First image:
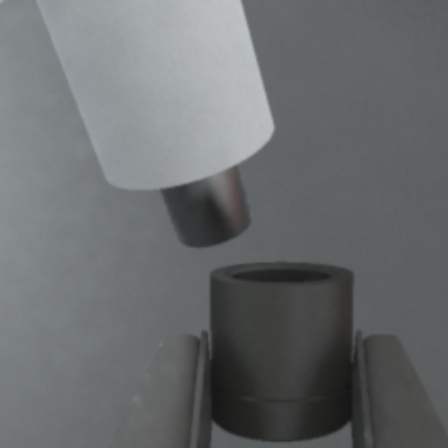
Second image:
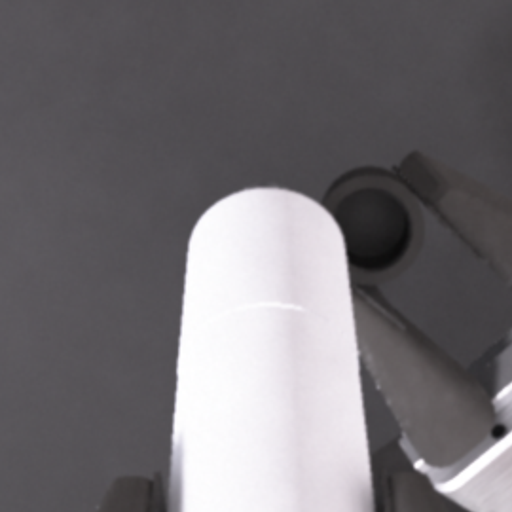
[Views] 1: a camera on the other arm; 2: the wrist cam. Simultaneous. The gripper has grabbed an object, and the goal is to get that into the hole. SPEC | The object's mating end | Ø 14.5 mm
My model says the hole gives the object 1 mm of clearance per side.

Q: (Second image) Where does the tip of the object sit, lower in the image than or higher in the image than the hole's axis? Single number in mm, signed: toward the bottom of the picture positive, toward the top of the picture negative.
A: -4.5

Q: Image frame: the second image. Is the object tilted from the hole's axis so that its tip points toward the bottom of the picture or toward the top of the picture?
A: up

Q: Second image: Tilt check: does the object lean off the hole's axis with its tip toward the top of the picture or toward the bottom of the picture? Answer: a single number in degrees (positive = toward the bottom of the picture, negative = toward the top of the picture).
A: -25

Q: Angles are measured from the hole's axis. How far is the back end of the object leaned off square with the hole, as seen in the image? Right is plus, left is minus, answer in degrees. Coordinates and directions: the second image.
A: 5°

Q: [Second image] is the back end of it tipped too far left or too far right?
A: right
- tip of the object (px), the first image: x=215, y=227
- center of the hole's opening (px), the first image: x=281, y=272
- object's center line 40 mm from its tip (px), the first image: x=144, y=10
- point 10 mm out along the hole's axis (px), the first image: x=281, y=210
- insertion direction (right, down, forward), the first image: [0.00, 0.99, 0.14]
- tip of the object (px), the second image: x=266, y=211
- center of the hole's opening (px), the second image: x=370, y=231
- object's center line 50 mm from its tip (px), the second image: x=268, y=374
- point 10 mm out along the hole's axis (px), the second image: x=371, y=238
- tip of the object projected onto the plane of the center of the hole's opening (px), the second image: x=268, y=208
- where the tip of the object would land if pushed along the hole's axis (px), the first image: x=215, y=256
